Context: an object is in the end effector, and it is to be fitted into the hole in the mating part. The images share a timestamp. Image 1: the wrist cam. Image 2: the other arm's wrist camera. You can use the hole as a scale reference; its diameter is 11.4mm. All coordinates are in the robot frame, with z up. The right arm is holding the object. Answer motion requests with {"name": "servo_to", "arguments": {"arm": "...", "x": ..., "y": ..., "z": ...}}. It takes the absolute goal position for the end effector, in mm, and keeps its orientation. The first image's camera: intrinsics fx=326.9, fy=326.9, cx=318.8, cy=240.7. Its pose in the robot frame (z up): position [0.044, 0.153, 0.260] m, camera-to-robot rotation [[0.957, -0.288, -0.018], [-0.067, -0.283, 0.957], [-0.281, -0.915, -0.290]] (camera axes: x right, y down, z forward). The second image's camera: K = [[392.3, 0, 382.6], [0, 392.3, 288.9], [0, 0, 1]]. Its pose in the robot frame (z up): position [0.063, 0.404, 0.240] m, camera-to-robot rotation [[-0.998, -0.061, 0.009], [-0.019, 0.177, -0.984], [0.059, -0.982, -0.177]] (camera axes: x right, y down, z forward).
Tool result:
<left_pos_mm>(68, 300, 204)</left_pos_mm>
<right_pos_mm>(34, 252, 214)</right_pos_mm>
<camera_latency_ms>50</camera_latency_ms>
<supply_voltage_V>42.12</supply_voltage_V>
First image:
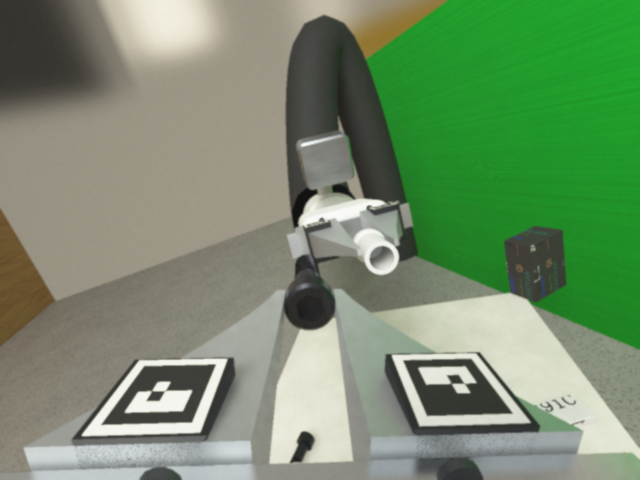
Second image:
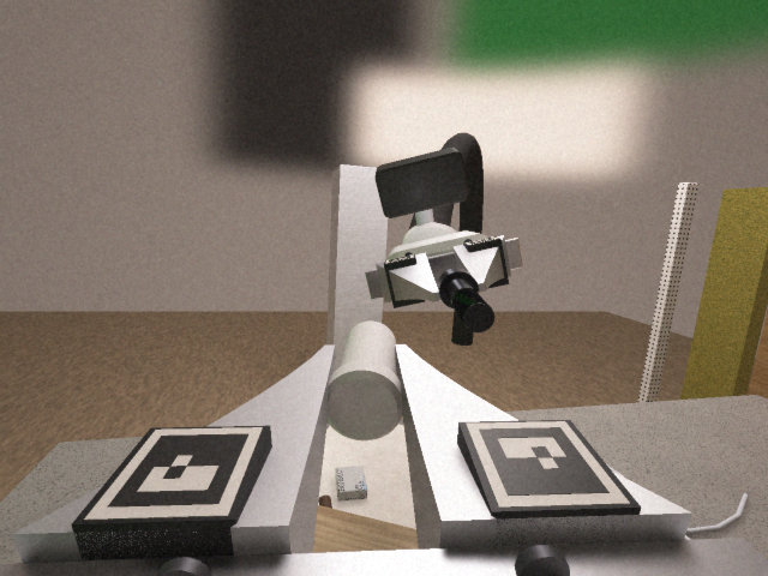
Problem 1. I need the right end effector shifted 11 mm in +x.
{"name": "servo_to", "arguments": {"arm": "right", "x": 45, "y": 252, "z": 214}}
